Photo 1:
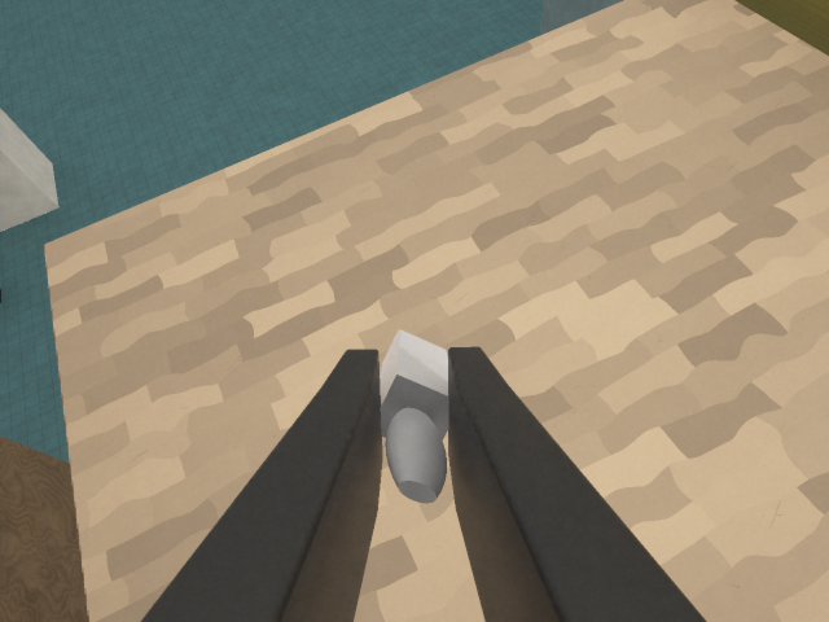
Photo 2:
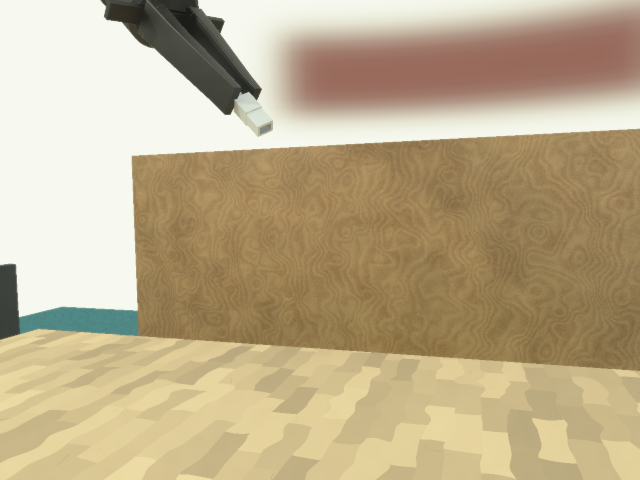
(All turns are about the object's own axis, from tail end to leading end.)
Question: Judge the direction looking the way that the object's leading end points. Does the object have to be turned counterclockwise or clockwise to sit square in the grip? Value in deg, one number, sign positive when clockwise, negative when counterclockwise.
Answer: -26.1

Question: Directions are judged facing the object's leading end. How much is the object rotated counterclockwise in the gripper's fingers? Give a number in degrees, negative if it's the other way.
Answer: 26.1
